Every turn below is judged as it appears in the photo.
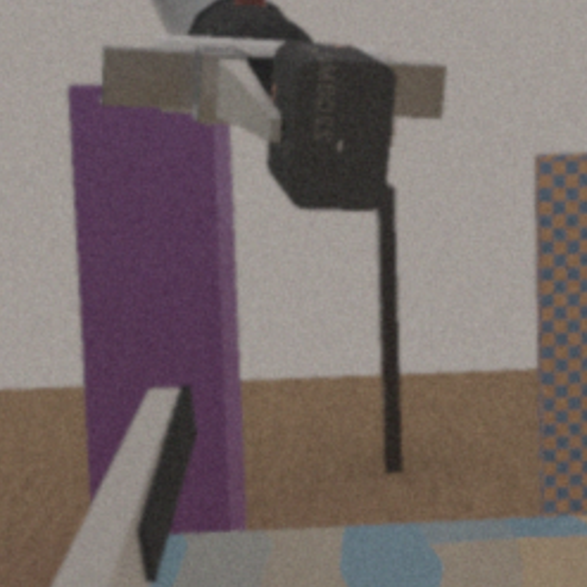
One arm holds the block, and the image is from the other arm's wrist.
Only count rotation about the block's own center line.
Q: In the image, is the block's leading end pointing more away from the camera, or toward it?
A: Toward
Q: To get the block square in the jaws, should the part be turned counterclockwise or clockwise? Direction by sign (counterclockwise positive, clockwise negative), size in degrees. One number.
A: +1
